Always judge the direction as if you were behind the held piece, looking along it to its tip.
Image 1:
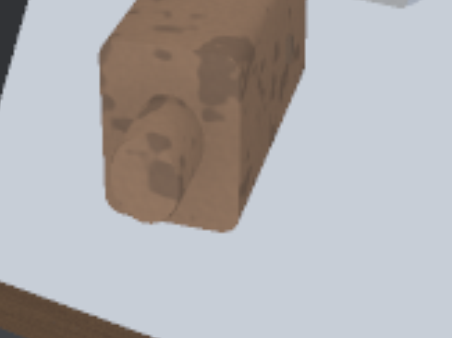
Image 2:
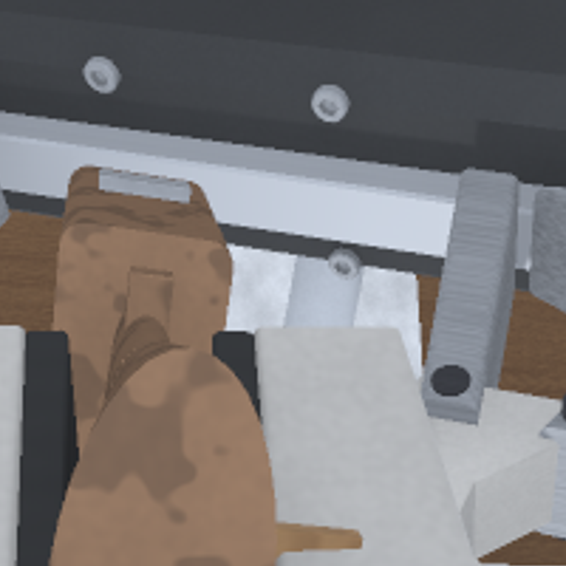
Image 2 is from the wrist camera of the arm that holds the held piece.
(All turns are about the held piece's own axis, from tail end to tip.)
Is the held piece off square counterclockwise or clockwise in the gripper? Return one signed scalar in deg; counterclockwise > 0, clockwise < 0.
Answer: -8
